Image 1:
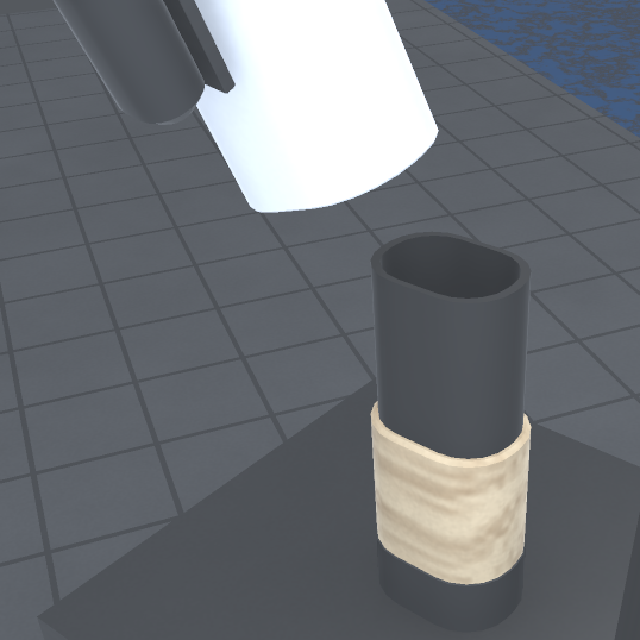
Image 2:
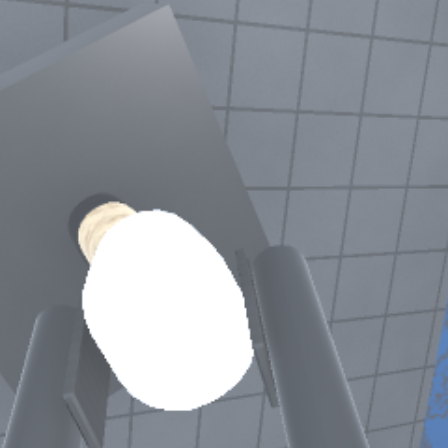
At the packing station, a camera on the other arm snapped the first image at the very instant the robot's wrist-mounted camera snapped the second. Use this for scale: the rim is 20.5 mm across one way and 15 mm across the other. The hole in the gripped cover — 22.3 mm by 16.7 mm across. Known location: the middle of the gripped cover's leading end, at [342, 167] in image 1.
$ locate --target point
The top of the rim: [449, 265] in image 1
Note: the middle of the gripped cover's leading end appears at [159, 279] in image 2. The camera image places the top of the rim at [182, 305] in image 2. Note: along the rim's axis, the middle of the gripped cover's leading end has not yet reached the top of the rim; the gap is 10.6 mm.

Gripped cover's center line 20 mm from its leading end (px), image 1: [268, 10]
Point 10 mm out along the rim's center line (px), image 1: [449, 190]
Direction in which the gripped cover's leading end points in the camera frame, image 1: [0.39, 0.77, 0.51]
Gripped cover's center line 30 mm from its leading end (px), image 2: [169, 312]
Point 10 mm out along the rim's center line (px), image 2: [202, 324]
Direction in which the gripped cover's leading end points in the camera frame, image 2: [-0.13, -0.11, 0.99]
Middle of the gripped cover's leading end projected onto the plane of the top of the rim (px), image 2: [140, 261]
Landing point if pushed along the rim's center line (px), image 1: [347, 246]

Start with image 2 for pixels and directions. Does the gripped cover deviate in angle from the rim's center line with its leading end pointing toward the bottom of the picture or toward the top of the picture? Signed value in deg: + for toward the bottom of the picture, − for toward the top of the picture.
+12

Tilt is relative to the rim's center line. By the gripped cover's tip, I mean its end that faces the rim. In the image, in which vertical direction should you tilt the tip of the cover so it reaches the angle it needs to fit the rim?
Up

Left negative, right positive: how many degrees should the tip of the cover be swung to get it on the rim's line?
-18°

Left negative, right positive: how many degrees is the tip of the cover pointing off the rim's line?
18°

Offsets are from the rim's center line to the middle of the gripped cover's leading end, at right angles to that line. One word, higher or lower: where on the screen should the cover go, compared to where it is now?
lower

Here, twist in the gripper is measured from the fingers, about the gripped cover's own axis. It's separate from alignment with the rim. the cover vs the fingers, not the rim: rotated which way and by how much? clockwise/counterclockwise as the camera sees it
counterclockwise, 13°

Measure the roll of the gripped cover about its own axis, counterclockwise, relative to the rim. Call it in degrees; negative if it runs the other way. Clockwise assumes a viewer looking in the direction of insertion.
+1
